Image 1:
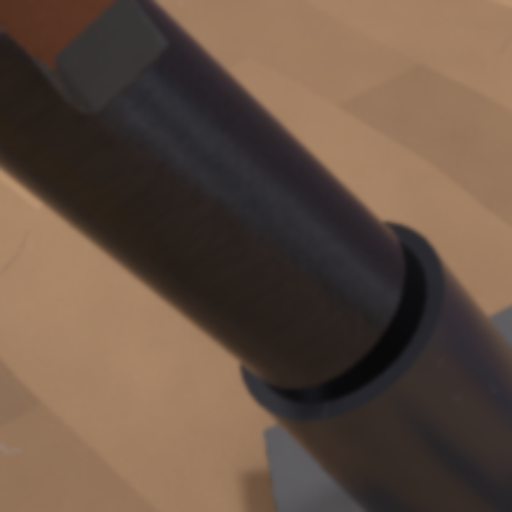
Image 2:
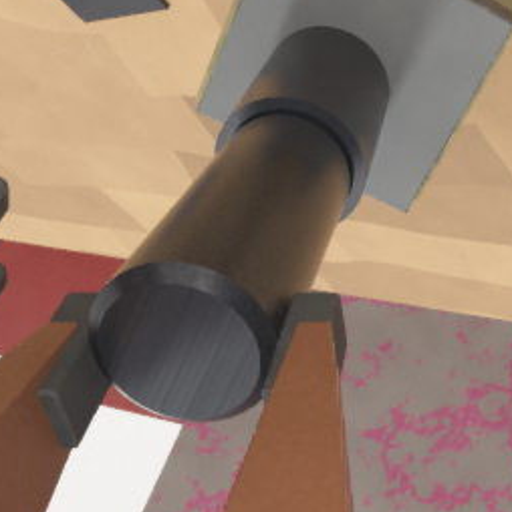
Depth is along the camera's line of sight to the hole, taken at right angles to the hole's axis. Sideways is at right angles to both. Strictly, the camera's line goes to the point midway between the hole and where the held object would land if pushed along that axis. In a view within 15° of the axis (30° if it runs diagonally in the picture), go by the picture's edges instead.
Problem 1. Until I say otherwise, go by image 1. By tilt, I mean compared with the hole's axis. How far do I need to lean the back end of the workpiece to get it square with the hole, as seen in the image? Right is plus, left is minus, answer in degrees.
5°

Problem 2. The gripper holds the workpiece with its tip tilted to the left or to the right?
The tip is tilted to the right.
